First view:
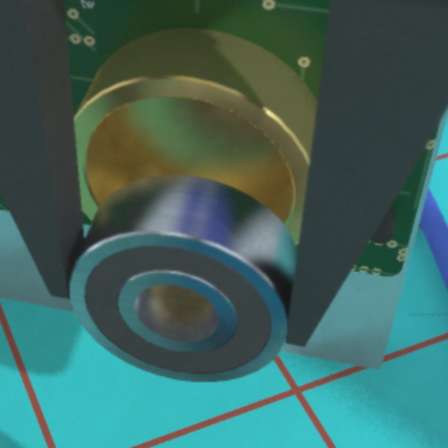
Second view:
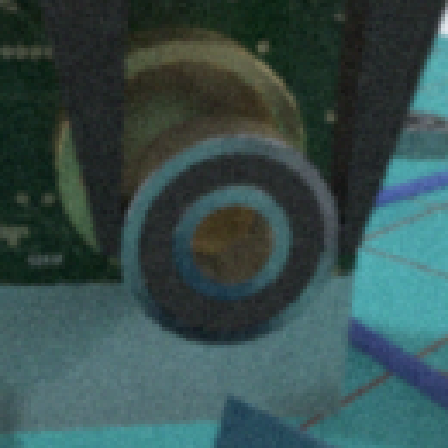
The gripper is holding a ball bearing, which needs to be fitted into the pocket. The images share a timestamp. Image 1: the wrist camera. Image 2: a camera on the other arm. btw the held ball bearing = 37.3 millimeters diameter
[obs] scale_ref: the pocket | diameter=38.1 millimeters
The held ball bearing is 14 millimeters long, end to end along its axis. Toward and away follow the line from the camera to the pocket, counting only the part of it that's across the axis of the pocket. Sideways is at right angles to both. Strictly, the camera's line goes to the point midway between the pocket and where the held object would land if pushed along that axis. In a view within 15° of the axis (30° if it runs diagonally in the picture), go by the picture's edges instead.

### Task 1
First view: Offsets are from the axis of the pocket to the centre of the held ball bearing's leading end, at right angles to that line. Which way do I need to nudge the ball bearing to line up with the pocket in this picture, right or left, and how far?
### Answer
Left, 5 mm
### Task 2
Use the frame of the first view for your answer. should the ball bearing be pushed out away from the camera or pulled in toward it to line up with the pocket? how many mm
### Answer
pulled in toward the camera, 5 mm
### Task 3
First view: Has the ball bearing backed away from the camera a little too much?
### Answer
Yes
